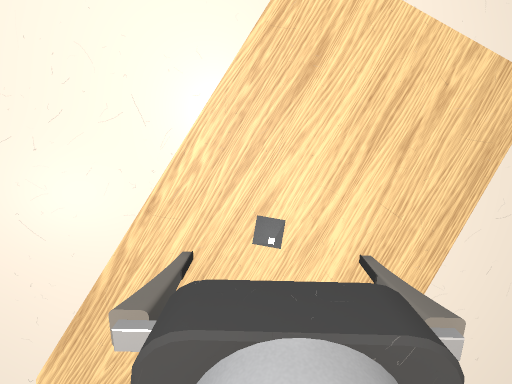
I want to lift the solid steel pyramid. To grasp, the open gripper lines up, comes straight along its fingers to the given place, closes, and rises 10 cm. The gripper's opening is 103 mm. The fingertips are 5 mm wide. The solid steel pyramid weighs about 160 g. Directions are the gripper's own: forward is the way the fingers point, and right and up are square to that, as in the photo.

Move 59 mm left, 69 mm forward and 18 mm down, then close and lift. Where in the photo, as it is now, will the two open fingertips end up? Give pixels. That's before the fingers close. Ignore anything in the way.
(147, 237) and (262, 239)

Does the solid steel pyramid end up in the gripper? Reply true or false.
false

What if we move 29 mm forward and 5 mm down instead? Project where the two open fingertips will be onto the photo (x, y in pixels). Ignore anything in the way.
(202, 244) and (344, 247)

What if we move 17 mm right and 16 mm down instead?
(220, 278) and (383, 282)

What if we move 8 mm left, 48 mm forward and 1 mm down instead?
(198, 229) and (328, 232)

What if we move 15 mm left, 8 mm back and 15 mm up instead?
(164, 236) and (340, 240)

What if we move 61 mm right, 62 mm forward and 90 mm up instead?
(288, 112) and (423, 113)

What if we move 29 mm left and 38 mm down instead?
(152, 307) and (309, 311)

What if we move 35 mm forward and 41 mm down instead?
(205, 283) and (337, 286)

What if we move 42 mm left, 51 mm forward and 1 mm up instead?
(157, 225) and (284, 227)
